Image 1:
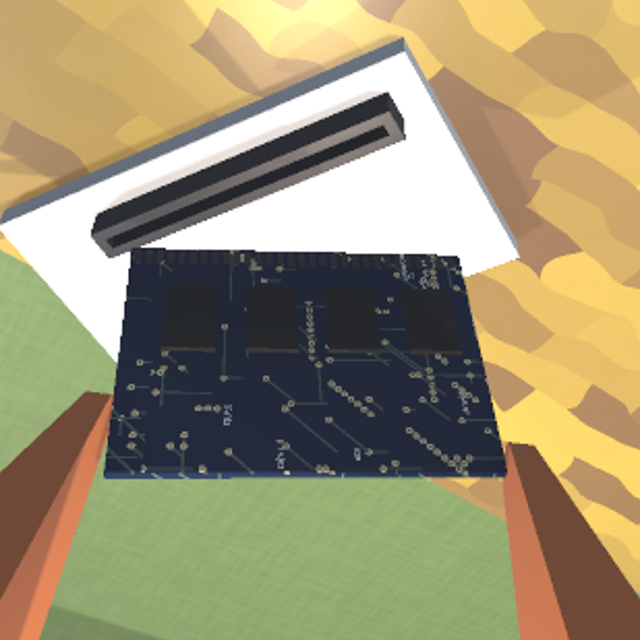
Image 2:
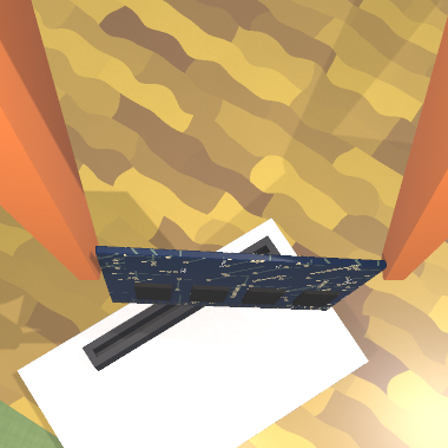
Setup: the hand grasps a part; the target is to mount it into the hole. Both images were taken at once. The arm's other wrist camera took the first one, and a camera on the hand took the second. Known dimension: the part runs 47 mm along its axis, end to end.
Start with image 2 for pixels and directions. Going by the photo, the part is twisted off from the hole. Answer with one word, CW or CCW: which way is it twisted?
CW
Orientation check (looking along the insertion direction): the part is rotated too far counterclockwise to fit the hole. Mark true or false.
False
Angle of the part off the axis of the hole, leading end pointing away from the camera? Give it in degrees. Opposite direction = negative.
4
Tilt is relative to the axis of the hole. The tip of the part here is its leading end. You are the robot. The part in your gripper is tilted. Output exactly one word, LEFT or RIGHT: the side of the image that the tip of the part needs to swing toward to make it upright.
RIGHT
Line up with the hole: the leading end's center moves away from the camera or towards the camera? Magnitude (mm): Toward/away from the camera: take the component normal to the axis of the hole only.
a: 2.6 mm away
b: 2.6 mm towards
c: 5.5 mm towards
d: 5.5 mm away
d
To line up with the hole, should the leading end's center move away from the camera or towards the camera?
away
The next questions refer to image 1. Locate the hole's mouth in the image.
(242, 189)
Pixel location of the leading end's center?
(297, 253)
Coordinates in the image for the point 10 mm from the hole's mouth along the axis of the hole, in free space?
(237, 222)
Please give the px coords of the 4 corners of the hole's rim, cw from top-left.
(105, 239), (383, 124), (389, 135), (112, 248)
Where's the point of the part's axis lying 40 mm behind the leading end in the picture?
(307, 437)
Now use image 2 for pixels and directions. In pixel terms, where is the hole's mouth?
(183, 299)
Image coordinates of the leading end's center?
(222, 304)
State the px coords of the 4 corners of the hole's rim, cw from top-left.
(92, 349), (265, 244), (270, 251), (97, 357)
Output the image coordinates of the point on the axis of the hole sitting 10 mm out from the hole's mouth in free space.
(181, 289)
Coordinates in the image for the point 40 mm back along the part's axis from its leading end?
(241, 265)
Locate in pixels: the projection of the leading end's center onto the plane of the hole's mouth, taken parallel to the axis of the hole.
(221, 315)
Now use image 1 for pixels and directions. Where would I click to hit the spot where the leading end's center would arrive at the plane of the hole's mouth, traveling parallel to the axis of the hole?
(300, 213)
